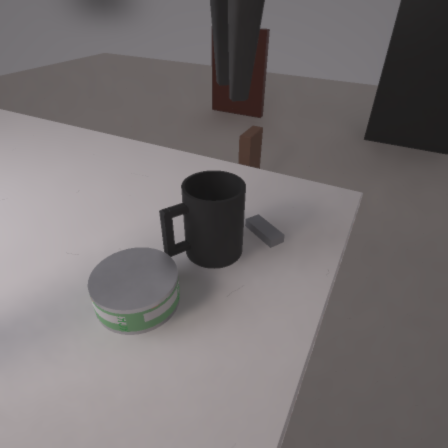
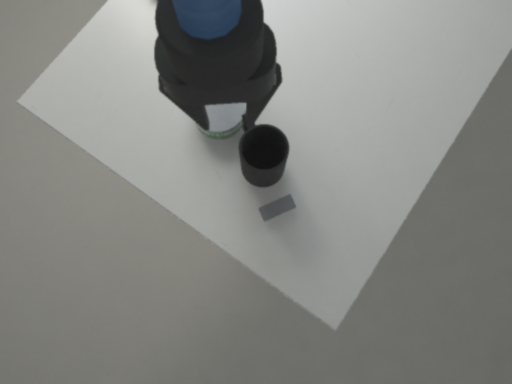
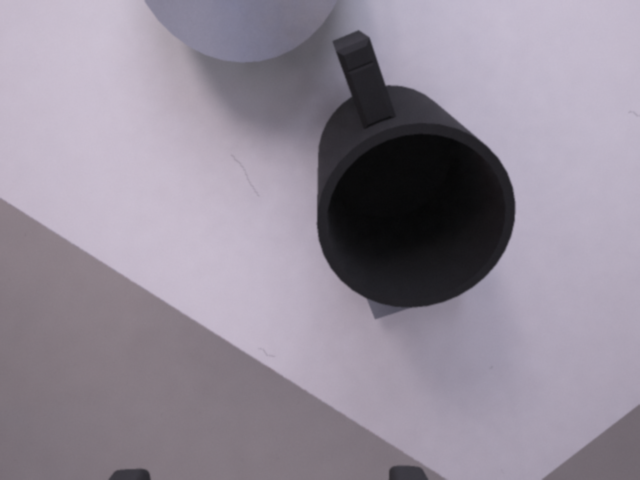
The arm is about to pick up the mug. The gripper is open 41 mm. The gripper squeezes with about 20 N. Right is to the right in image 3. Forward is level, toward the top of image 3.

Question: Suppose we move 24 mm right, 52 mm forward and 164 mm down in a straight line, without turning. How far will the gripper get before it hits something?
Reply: About 114 mm
